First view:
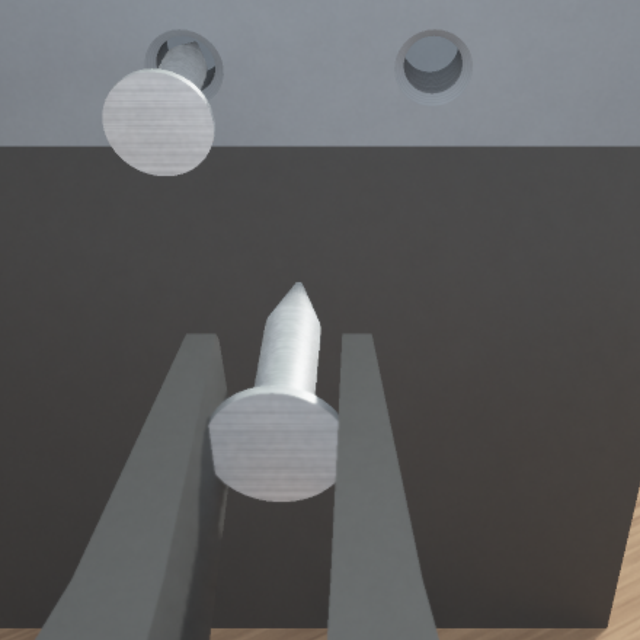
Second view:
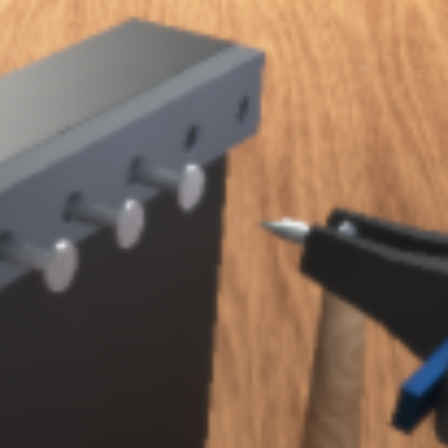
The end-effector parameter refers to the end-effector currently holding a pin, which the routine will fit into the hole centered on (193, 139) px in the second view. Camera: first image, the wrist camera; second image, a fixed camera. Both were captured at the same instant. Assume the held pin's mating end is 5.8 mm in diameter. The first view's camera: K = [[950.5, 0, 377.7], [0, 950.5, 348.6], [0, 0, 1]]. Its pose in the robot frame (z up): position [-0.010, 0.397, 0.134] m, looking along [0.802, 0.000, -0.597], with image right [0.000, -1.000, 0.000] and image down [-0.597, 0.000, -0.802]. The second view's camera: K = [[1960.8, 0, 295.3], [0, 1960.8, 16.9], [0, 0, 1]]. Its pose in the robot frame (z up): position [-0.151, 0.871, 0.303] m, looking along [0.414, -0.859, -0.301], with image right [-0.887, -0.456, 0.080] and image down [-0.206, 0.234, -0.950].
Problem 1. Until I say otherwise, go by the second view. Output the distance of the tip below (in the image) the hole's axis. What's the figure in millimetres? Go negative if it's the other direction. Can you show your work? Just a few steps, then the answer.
Tip at [259, 223], hole at [193, 139]
Gap along the axis ≈ 32.1 mm
Pushed straight in, it lands at [163, 196]
Its miss has a component of 62.3 px down in the image
Scale that way ≈ 3.38 px/mm
Offset = 62.3 / 3.38 = 18.4 mm
So: 18.4
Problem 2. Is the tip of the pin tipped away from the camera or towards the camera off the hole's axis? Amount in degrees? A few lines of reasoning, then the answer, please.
If it were straight, the pin would be seen about 66° from end-on
It's seen about 65° from end-on
Its back end leans 66 - 65 = 1° towards the camera, so its tip points away from the camera
So: 1° away
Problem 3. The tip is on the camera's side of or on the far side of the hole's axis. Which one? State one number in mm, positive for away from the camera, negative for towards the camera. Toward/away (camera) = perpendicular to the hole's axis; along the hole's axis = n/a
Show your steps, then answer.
The second view: tip at [259, 223], hole at [193, 139]
The first view: tip at [298, 285], hole at [433, 68]
Let g be the gap along the axis, d the offset away from the second view's camera, and s the offset downward in the second view
s ≈ 18.4 mm
In the second view it looks 24.5 mm out along the axis: 0.89 g + 0.45 d - 0.01 s = 24.5
In the first view it looks -17.9 mm across the axis (right is positive): 0.83 d - 0.56 s = -17.9
Solving: g = 32.4 mm, d = -9.2 mm
So: -9.2
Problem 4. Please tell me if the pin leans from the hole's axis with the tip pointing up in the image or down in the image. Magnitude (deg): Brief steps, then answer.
Tip at [259, 223]
10 mm back along its center line: [290, 231]
If it were straight, that would be at [290, 232]
The difference has a component of 0.6 px up in the image
At about 3.53 px/mm, that's 0.6 / 3.53 = 0.2 mm
Its back end leans asin(0.2 / 10) = 1° that way, so its tip points down in the image
So: 1° down
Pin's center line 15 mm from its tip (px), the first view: [288, 365]
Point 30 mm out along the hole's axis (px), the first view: [446, 171]
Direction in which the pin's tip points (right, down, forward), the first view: [0.00, -0.58, 0.81]
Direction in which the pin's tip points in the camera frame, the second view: [-0.89, -0.19, 0.42]
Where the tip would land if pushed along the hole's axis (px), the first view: [314, 159]
